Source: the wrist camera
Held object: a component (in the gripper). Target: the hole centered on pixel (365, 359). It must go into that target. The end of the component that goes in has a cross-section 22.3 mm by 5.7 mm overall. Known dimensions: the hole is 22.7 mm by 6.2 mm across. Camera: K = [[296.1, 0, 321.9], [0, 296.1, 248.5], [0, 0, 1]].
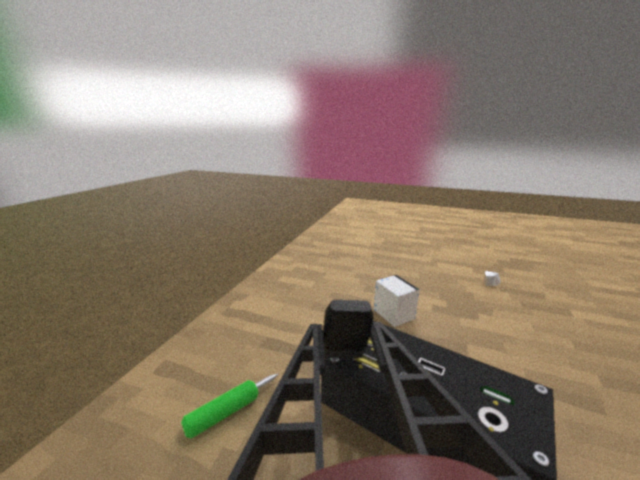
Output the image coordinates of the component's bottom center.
(342, 354)

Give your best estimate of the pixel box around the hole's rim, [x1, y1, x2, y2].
[344, 348, 386, 372]

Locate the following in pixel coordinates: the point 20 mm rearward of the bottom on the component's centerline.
(346, 329)

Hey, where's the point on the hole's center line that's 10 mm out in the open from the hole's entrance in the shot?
(366, 345)

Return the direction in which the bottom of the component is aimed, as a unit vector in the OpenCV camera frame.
[-0.07, 0.84, 0.54]

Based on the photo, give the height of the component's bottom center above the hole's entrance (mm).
3.2

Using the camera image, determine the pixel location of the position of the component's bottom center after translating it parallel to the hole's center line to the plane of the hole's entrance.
(342, 358)

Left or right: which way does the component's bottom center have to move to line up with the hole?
right

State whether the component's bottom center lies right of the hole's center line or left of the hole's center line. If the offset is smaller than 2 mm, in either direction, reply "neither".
left

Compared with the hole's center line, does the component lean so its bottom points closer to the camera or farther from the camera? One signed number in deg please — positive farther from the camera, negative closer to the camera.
9

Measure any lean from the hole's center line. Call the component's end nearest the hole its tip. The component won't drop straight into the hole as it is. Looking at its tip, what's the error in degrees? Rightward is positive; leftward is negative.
-6°

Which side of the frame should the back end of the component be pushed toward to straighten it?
Left

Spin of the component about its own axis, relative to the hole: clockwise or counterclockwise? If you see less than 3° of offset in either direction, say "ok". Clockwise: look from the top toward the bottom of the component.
counterclockwise

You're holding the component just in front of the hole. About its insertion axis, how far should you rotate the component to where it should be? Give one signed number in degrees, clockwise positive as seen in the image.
+37°

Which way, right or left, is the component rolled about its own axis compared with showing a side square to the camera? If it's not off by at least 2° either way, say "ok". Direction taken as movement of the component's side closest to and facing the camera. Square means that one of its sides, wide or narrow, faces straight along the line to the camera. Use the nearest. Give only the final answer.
right

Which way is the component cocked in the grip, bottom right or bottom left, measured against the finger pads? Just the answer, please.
left

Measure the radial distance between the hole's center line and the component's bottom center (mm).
12.9
